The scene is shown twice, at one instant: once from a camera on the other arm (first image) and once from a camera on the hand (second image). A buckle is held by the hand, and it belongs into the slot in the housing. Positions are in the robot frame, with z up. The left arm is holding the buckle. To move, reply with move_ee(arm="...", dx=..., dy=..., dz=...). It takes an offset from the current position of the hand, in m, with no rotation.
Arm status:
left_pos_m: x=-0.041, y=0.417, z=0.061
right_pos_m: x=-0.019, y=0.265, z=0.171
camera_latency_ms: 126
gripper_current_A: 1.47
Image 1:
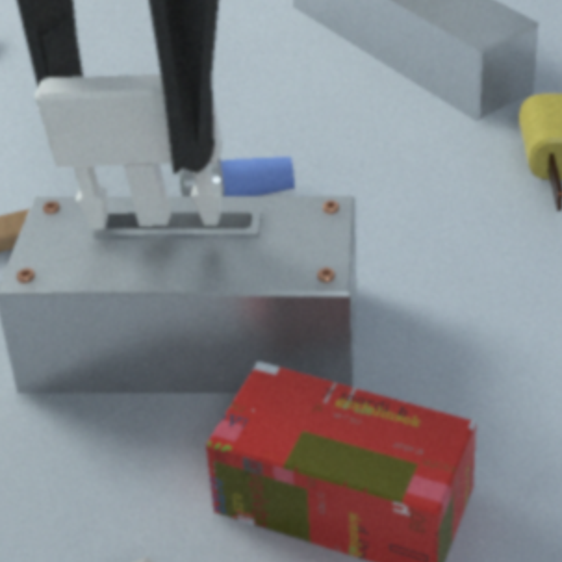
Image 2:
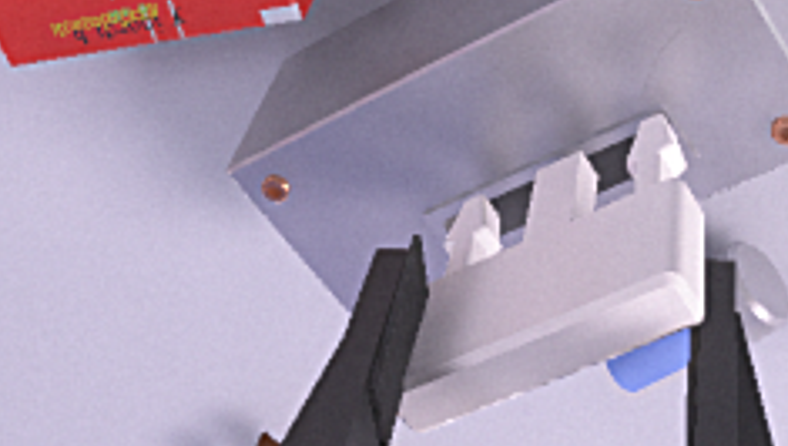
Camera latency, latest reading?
126 ms
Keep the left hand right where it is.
move_ee(arm="left", dx=0.000, dy=0.000, dz=0.000)
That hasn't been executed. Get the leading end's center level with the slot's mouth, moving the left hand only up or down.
move_ee(arm="left", dx=0.000, dy=0.000, dz=-0.003)
